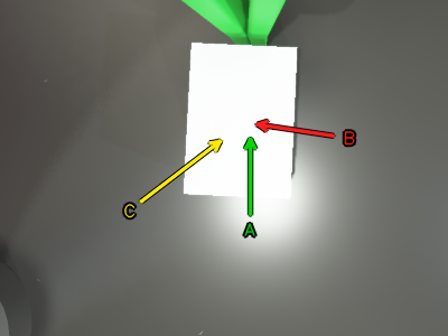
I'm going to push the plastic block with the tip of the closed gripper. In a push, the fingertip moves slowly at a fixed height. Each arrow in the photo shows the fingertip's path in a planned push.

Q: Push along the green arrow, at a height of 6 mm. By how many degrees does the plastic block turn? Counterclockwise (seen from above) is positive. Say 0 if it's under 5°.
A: 0
